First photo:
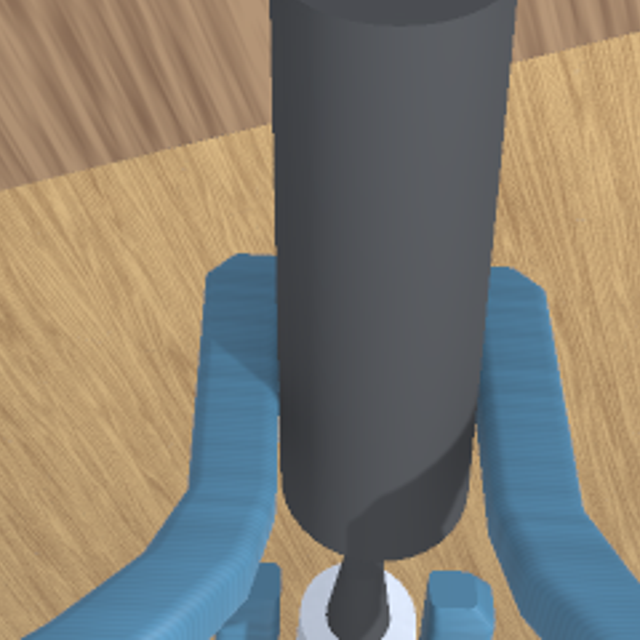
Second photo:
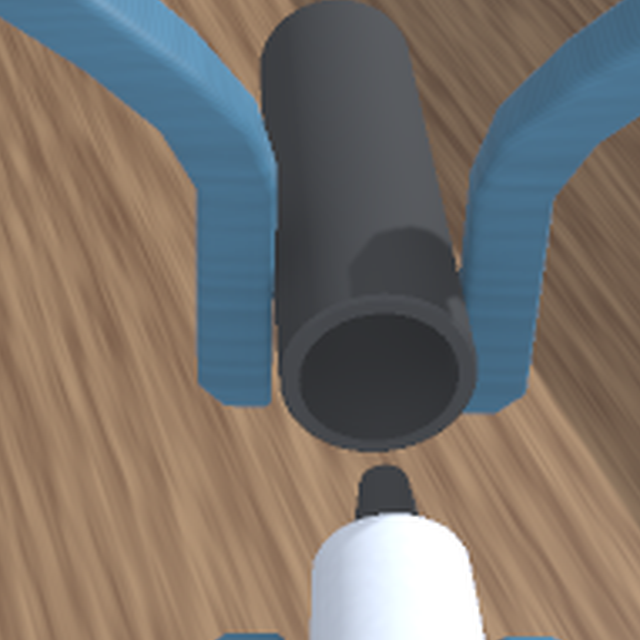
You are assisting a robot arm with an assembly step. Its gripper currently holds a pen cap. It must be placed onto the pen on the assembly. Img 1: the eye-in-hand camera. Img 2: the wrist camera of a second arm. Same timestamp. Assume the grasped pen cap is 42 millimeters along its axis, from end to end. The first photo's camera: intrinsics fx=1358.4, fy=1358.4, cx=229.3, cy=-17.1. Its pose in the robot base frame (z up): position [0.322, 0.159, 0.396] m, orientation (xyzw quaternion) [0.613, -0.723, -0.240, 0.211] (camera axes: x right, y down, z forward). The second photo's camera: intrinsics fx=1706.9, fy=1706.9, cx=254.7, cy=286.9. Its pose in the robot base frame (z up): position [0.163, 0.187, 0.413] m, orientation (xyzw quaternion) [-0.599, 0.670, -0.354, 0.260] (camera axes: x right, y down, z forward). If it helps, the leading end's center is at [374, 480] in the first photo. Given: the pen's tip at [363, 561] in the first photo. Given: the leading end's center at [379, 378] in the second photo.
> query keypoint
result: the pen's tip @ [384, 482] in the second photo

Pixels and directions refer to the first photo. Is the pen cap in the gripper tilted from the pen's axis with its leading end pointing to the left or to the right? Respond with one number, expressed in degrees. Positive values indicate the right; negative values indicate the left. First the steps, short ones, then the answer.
Leading end at [374, 480]
30 mm back along its center line: [386, 133]
If it were straight, that would be at [406, 143]
The difference has a component of 21.0 px to the left
At about 18.62 px/mm, that's 21.0 / 18.62 = 1.1 mm
Its back end leans asin(1.1 / 30) = 2° that way, so its leading end points to the right
=> +2
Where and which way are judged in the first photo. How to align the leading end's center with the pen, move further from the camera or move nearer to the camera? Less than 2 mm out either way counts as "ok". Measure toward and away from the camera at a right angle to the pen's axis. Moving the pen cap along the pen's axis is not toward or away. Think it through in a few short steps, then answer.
The first photo: leading end at [374, 480], pen at [363, 561]
The second photo: leading end at [379, 378], pen at [384, 482]
Let g be the gap along the axis, d the offset away from the first photo's camera, and s the offset to the right in the first photo
s ≈ 0.2 mm
In the first photo it looks 5.1 mm out along the axis: 0.53 g + 0.85 d = 5.1
In the second photo it looks 6.4 mm out along the axis: 0.68 g - 0.73 d = 6.4
Solving: g = 9.5 mm, d = 0.1 mm
=> ok
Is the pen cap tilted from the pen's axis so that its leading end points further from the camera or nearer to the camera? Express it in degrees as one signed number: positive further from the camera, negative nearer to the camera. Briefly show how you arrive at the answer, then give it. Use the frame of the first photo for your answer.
If it were straight, the pen cap would be seen about 35° from end-on
It's seen about 36° from end-on
Its back end leans 36 - 35 = 1° further from the camera, so its leading end points nearer to the camera
=> -1
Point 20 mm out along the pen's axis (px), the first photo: [380, 378]
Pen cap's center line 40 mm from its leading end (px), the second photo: [336, 77]
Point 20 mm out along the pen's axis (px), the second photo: [368, 279]
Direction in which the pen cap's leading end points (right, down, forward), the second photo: [0.03, 0.57, -0.82]
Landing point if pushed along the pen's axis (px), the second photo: [387, 483]
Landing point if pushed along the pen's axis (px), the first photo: [366, 561]
